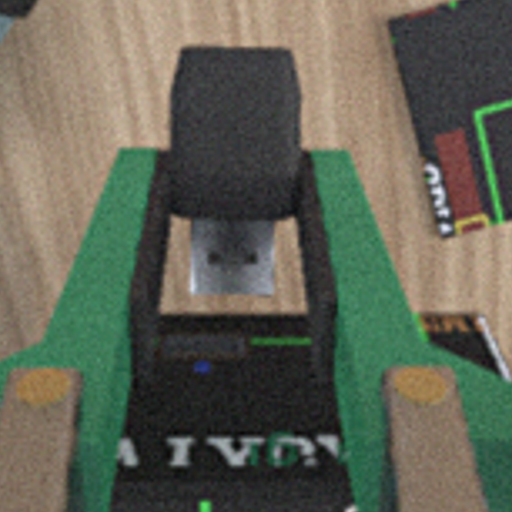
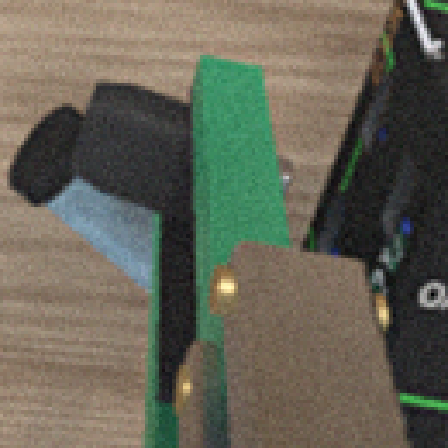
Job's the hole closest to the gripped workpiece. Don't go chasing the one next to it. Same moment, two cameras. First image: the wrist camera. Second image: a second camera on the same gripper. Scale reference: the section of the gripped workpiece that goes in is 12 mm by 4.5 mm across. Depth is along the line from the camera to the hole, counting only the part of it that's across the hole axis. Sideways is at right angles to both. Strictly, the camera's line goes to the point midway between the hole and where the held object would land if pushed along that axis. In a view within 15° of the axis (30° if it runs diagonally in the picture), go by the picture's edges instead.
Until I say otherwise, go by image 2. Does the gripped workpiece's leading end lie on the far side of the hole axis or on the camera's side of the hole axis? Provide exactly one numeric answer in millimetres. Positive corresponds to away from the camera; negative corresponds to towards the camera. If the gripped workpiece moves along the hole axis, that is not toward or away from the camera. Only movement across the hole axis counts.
-3
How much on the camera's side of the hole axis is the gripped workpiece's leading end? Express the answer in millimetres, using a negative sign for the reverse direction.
3
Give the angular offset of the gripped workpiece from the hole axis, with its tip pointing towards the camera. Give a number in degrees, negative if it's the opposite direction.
7.0
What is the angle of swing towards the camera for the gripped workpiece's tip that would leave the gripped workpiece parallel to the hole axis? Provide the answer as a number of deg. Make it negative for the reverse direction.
-7.0
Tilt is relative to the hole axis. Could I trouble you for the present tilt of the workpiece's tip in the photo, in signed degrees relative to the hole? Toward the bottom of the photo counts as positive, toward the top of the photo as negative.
+7.6°
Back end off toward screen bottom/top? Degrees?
Toward screen top, 7.6°
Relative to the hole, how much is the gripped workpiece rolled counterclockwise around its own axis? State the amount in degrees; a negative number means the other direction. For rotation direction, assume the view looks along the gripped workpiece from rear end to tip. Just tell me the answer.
0.1
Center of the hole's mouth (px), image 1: (203, 346)
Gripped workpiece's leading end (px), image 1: (232, 289)
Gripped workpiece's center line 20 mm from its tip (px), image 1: (234, 157)
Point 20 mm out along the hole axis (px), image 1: (202, 228)
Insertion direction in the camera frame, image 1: [-0.01, 0.94, 0.34]
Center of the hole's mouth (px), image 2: (330, 228)
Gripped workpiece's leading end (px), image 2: (282, 197)
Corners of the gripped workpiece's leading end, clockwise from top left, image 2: (293, 160), (291, 179), (270, 234), (273, 214)
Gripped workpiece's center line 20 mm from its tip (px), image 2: (169, 156)
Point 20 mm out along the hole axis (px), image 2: (216, 205)
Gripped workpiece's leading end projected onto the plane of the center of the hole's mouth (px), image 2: (337, 208)
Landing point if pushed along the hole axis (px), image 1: (231, 346)
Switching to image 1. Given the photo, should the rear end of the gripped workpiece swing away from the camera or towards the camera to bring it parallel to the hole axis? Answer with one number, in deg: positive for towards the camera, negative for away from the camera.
10.3
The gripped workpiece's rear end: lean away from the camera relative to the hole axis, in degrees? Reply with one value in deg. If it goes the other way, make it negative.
10.3
